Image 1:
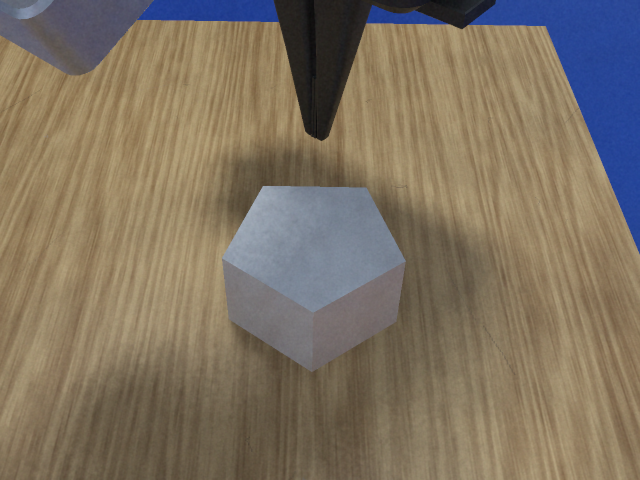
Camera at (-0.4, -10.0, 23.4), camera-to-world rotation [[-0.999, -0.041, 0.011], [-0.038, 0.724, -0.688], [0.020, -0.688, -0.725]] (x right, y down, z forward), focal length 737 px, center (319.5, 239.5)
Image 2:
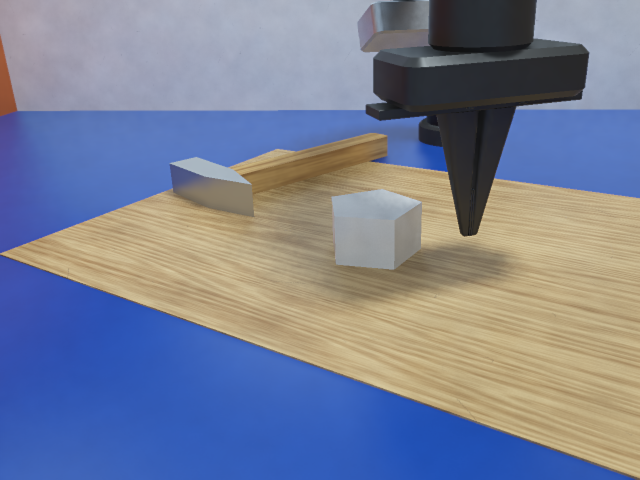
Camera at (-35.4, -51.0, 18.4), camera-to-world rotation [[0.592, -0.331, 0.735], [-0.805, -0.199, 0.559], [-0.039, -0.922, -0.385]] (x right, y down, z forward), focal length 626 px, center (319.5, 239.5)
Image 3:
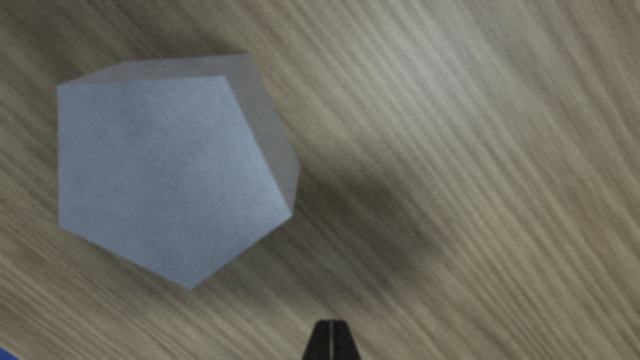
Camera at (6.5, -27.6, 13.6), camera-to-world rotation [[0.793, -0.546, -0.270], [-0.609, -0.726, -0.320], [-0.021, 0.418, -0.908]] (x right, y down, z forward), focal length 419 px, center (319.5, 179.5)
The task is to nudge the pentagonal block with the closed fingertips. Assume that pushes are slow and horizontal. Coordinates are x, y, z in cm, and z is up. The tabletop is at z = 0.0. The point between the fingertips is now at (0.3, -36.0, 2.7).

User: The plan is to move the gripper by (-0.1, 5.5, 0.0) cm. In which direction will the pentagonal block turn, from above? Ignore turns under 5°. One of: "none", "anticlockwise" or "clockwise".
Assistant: none
